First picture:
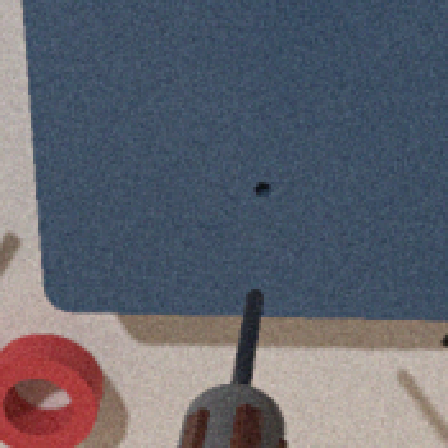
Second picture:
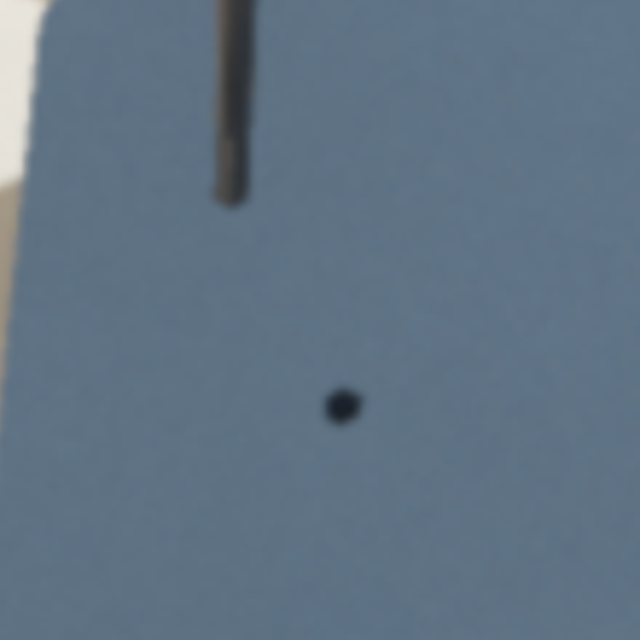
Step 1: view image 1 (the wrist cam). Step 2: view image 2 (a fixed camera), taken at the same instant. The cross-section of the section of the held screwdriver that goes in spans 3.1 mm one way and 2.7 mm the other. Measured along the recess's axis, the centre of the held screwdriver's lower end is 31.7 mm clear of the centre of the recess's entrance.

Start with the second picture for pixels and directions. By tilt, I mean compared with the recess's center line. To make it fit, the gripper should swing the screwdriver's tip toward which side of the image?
Right
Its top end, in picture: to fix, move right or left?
left
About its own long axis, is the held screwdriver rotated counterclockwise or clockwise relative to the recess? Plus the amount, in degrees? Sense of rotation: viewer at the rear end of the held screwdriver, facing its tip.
Unclear from this view: probably between 22° clockwise and 15° counterclockwise. A closer look or another angle would help.
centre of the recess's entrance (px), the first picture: x=263, y=189
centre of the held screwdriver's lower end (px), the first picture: x=255, y=296
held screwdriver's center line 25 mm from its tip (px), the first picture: x=245, y=358
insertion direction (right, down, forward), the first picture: [-0.05, -0.43, 0.90]
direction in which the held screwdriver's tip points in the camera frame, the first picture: [-0.06, -0.31, 0.95]
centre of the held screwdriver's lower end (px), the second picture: x=231, y=194
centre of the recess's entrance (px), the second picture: x=342, y=406
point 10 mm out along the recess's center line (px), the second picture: x=329, y=339
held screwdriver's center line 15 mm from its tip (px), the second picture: x=234, y=84
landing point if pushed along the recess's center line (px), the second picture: x=275, y=411
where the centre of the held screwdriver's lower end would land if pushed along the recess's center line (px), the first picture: x=264, y=215
